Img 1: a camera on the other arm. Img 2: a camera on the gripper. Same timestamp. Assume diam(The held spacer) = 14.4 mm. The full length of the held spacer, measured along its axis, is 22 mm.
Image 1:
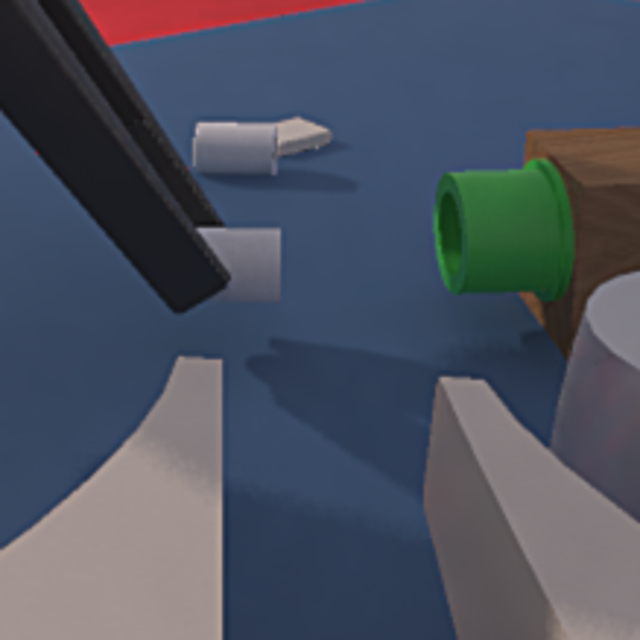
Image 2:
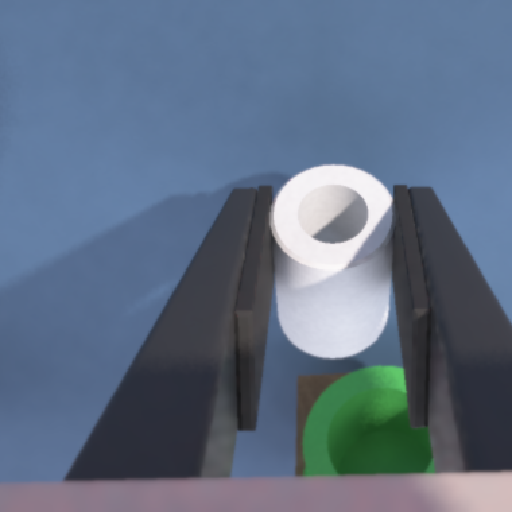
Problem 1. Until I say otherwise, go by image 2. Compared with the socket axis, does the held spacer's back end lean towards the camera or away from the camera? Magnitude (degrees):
1 degree towards
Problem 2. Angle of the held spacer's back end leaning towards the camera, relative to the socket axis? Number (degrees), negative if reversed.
1
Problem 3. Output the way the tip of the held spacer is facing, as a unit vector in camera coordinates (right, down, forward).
[-0.04, 0.64, 0.77]
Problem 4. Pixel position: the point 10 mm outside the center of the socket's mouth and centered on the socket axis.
(377, 412)
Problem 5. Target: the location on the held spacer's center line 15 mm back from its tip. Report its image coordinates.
(333, 245)
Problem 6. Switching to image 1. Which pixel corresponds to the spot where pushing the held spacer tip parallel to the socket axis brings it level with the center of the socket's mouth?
(454, 260)
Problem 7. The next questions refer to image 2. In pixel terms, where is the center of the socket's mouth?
(381, 439)
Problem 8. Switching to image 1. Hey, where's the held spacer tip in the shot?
(279, 266)
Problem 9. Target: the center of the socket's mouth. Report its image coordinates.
(449, 233)
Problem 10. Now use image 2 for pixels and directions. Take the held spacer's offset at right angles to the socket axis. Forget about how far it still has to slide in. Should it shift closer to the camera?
Yes
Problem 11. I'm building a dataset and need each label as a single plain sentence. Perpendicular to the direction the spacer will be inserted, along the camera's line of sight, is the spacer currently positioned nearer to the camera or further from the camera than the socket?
It is positioned further from the camera.
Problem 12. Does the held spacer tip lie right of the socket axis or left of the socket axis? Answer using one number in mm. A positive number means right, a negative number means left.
-3.9
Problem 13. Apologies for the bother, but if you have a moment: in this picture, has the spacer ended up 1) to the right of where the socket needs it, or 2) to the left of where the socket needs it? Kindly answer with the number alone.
2
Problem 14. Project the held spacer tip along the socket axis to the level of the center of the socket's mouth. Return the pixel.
(352, 416)
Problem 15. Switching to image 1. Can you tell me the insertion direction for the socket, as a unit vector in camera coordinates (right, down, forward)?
[1.00, -0.03, 0.00]
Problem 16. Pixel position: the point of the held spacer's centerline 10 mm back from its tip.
(228, 265)
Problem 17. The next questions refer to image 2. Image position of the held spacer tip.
(333, 307)
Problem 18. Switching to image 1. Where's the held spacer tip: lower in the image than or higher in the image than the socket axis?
Lower
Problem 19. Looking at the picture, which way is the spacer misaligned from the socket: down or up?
Down
